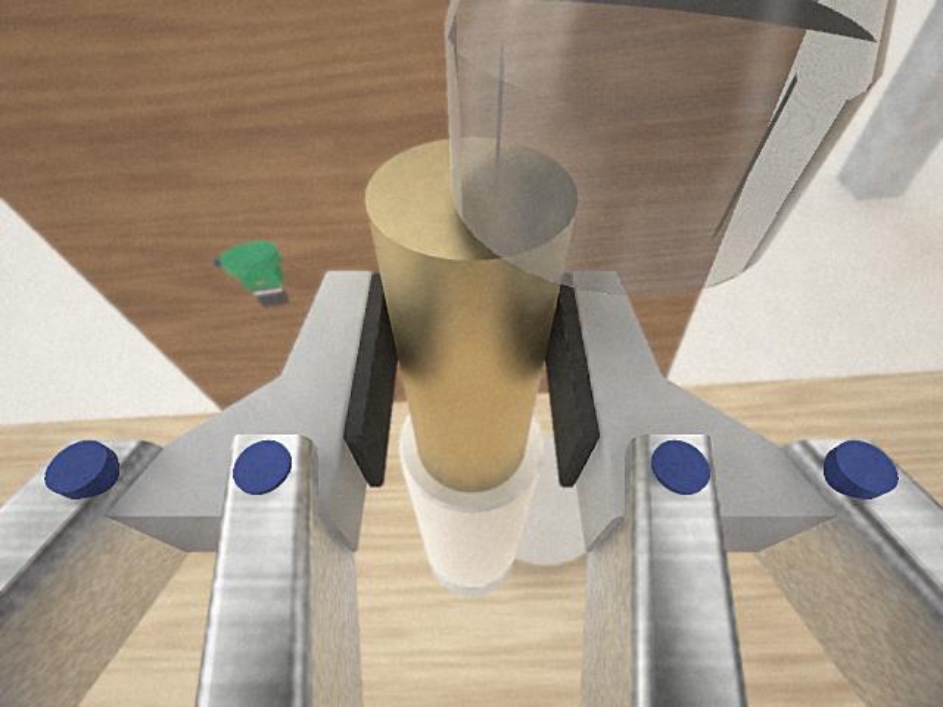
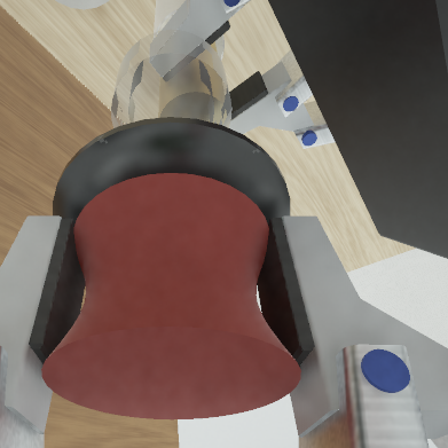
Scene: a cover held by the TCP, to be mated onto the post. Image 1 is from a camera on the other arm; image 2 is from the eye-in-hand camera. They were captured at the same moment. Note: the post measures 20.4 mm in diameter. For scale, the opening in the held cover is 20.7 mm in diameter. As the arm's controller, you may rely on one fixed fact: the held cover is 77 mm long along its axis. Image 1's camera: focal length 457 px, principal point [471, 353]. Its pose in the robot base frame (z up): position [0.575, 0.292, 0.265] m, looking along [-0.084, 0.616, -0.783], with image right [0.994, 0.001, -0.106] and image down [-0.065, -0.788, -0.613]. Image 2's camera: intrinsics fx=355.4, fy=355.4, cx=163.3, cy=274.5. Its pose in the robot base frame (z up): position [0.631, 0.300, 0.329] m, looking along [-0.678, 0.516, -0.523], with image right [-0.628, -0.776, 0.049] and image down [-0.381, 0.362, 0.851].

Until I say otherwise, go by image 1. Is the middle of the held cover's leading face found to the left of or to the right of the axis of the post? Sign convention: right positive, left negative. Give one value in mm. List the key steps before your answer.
Leading end at [607, 187], post at [471, 190]
Gap along the axis ≈ 1.4 mm
Pushed straight on, it lands at [603, 200]
Its miss has a component of 132.5 px right
Scale that way ≈ 10.57 px/mm
Offset = 132.5 / 10.57 = 12.5 mm
=> 12.5
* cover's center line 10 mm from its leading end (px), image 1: [638, 66]
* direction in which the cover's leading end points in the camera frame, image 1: [0.00, 0.61, 0.79]
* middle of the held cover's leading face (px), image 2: [171, 92]
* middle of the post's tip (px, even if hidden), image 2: [193, 127]
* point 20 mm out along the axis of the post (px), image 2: [196, 171]
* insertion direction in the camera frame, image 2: [0.01, -0.80, 0.60]
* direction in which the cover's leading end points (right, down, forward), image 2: [0.01, -0.80, 0.60]
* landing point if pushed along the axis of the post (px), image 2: [171, 89]
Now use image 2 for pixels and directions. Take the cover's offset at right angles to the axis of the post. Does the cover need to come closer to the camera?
No.
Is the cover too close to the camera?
Yes.
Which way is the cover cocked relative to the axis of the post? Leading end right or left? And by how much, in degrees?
0 degrees
